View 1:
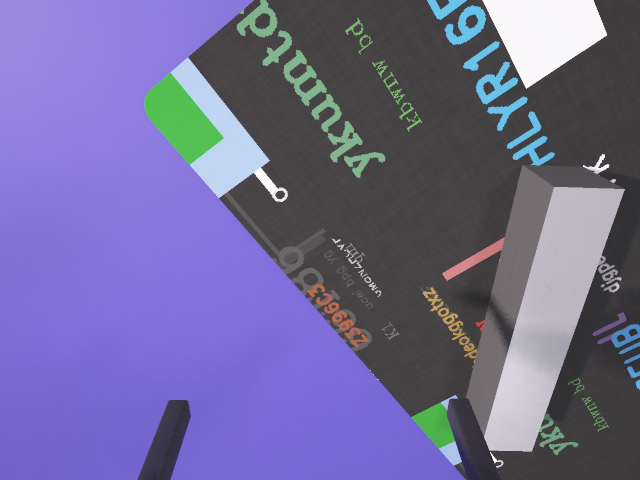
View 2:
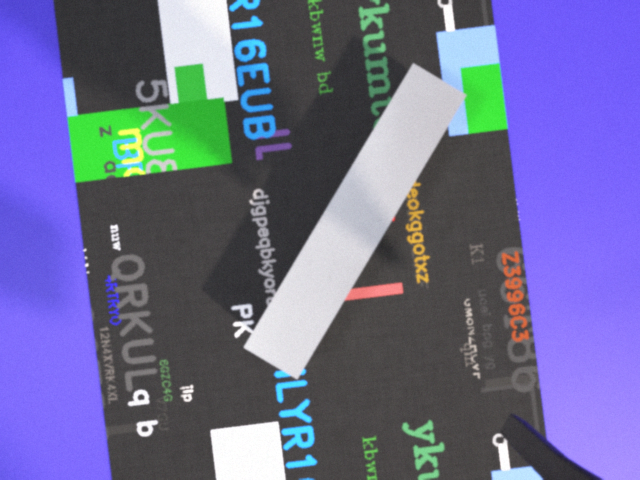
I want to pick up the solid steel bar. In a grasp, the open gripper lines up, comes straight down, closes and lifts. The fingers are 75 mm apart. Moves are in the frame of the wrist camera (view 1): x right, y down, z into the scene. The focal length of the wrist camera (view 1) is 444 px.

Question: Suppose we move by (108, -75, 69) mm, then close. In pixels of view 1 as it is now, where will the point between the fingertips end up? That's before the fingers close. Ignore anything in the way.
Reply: (560, 180)

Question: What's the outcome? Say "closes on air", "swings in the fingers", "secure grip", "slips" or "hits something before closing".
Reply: swings in the fingers

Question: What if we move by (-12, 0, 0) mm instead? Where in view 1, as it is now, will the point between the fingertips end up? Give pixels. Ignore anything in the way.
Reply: (278, 407)

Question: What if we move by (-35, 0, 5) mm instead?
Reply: (202, 400)

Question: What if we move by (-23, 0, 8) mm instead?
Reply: (243, 398)

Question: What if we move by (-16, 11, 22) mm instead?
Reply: (272, 416)

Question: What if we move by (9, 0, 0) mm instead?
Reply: (350, 407)

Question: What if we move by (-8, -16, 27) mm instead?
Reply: (295, 333)

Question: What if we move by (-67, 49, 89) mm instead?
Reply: (183, 438)
